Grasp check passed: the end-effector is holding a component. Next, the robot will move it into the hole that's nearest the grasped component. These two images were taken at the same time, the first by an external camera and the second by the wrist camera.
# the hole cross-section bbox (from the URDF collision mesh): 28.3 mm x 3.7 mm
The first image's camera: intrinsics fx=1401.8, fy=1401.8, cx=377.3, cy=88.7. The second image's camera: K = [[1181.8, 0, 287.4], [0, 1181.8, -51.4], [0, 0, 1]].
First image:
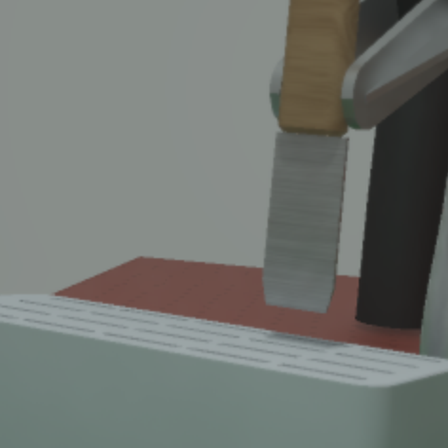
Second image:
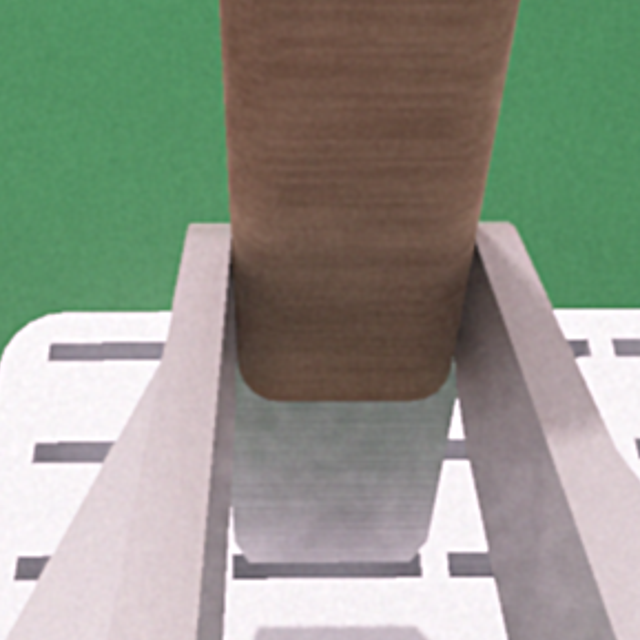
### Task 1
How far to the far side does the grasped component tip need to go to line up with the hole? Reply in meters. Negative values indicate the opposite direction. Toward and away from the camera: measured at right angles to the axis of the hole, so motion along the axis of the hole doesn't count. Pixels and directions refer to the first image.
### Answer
-0.003

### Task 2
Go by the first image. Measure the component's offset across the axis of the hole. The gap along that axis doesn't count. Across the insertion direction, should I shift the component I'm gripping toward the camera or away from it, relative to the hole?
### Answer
I should shift it toward the camera.

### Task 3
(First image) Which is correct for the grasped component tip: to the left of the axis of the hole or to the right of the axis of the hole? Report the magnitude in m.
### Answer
right, 0.002 m

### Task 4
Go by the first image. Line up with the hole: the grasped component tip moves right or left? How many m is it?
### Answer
left, 0.002 m

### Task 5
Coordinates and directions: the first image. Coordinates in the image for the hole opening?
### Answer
(287, 345)

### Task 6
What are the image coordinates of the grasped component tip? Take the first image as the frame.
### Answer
(295, 308)

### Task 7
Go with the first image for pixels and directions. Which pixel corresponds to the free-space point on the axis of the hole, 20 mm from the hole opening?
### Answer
(293, 282)

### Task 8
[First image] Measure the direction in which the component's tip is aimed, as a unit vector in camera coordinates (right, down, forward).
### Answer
[-0.09, 0.99, -0.04]

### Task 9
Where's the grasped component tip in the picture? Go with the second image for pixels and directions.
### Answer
(329, 559)

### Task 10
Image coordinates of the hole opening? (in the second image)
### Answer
(326, 565)

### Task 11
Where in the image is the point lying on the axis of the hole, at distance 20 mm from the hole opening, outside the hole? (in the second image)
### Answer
(330, 508)

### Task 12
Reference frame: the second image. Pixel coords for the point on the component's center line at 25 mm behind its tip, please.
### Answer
(334, 479)

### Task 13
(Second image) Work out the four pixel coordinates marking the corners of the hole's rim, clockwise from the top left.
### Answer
(231, 553), (421, 552), (423, 578), (231, 579)

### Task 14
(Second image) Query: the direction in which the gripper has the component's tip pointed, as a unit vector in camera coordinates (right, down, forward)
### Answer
[0.00, 0.74, 0.67]

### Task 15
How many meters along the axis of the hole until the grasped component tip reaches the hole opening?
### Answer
0.011 m

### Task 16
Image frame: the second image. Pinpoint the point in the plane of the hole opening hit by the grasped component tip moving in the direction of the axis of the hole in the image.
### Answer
(327, 590)

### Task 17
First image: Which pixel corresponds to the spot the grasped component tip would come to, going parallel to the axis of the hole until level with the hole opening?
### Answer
(292, 344)
